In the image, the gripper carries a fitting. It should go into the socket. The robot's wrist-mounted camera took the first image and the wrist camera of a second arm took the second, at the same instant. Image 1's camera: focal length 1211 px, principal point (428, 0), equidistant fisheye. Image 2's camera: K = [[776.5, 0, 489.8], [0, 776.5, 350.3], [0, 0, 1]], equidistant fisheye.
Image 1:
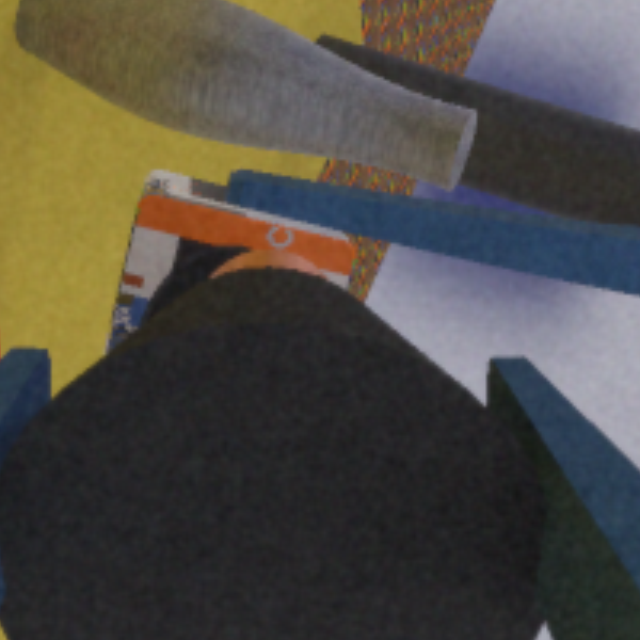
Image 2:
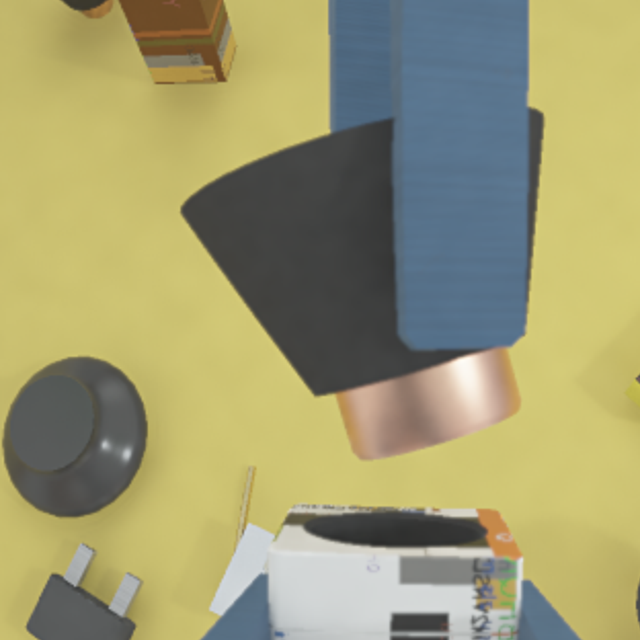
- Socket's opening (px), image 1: (218, 354)
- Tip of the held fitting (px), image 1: (269, 346)
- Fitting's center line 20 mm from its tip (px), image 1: (268, 447)
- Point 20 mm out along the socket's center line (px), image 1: (224, 399)
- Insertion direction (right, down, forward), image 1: [-0.20, 0.03, 0.98]
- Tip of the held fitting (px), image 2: (440, 433)
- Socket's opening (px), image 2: (395, 528)
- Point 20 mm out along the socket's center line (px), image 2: (398, 405)
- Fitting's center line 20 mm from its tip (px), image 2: (404, 307)
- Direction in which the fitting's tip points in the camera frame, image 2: [0.27, 0.96, 0.07]
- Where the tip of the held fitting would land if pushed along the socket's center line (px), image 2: (437, 536)
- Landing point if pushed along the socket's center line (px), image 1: (260, 315)

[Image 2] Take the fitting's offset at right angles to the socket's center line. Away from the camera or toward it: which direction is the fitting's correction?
Away from the camera.

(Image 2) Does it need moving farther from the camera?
Yes.

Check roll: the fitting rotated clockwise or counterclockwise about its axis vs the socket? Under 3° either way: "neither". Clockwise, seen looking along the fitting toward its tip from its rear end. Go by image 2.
Counterclockwise

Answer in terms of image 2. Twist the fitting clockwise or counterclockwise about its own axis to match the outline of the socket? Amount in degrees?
14° clockwise

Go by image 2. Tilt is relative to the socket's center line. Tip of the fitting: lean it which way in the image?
Left

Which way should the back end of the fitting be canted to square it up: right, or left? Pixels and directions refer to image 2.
It should be canted right.

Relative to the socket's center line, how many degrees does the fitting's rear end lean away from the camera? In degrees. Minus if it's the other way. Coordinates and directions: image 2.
0

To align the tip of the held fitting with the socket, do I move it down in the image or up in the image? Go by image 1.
Down

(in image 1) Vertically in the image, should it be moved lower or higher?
Lower

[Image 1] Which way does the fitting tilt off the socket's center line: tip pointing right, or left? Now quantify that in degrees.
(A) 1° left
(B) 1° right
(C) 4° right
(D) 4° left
C

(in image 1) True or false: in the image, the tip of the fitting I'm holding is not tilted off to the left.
True
